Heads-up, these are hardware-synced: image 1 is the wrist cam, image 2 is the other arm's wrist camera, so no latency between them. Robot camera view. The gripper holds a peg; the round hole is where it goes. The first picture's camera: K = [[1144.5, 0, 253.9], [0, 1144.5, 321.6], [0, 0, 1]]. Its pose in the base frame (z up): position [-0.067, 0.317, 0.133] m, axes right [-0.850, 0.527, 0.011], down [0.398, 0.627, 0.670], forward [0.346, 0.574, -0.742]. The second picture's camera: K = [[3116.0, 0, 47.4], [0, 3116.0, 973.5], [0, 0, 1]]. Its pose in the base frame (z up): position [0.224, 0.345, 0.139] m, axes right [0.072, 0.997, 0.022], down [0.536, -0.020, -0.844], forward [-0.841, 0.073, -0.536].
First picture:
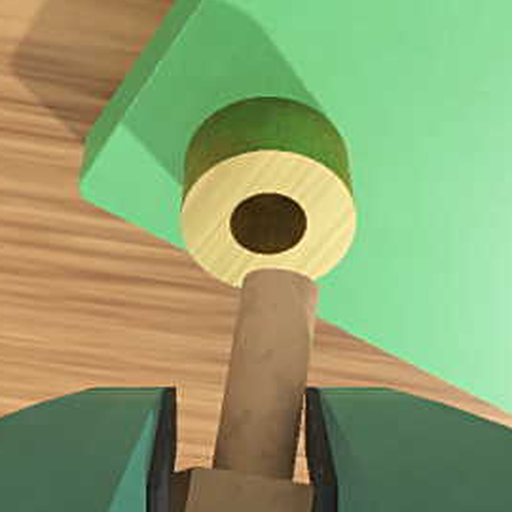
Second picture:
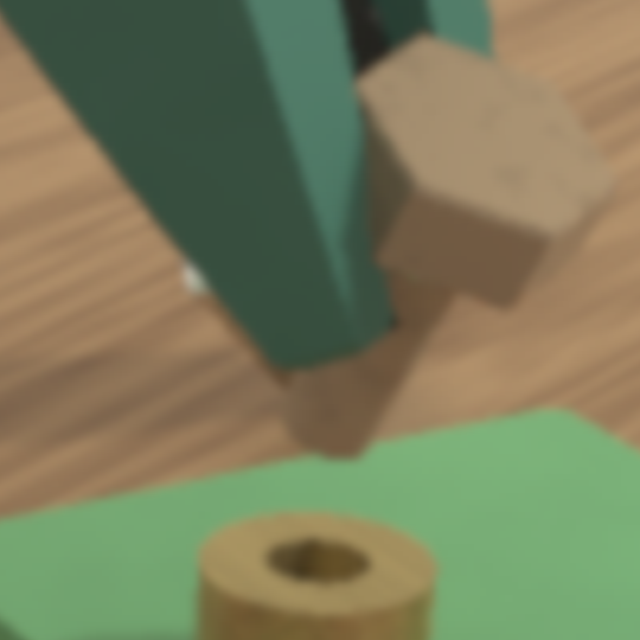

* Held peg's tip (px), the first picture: (281, 285)
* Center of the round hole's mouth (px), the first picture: (268, 224)
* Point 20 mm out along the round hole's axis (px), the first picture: (272, 337)
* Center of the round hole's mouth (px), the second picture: (317, 561)
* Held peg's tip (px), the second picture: (325, 425)
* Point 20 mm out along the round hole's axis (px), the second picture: (333, 345)
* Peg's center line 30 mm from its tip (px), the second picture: (472, 159)
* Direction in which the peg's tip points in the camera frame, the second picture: [-0.32, 0.57, 0.76]
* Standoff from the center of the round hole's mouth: 12.2 mm
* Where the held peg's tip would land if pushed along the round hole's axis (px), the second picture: (315, 554)
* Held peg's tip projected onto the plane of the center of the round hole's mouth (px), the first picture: (278, 219)

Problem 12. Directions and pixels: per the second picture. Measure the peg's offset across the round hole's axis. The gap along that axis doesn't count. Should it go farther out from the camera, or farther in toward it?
Farther in toward the camera, 1.4 mm.

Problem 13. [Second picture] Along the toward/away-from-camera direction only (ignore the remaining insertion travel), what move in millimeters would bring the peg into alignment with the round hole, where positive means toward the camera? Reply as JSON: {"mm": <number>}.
{"mm": 1.4}

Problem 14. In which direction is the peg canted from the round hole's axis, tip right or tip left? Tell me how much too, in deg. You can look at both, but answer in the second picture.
Left, 20°

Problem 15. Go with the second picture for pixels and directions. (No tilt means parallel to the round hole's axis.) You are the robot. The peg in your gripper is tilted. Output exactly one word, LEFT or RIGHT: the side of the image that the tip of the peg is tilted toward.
LEFT

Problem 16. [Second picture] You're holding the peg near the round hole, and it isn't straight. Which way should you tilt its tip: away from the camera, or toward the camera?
toward

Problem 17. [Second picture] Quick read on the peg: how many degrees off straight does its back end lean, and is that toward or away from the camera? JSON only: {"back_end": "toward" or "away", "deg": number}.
{"back_end": "toward", "deg": 19}

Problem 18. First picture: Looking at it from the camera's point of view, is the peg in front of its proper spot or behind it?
front

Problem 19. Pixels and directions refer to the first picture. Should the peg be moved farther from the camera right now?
Yes

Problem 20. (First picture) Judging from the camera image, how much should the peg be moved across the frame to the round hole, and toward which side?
1.2 mm toward the left

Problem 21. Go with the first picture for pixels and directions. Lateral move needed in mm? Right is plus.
-1.2 mm
